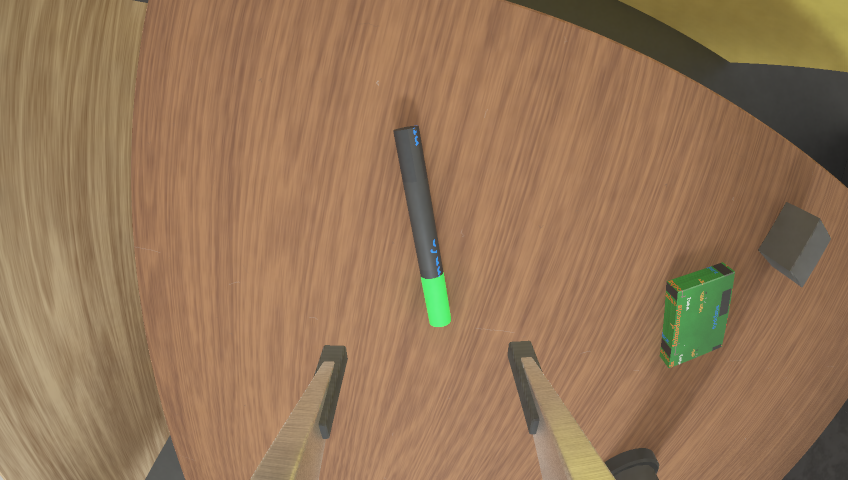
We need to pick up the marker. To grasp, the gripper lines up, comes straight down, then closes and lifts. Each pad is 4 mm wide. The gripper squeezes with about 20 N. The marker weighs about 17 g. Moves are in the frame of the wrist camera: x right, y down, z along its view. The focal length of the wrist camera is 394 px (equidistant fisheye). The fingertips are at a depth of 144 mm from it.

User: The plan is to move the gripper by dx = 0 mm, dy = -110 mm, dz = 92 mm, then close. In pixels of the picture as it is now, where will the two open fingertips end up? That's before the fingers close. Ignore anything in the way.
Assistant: (376, 130) and (475, 128)

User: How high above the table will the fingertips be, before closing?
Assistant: 6 mm

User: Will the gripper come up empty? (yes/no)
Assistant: no

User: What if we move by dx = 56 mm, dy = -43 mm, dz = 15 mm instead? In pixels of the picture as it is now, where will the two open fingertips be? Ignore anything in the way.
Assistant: (488, 239) and (622, 236)

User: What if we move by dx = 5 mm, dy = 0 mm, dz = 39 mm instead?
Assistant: (373, 330) and (501, 326)
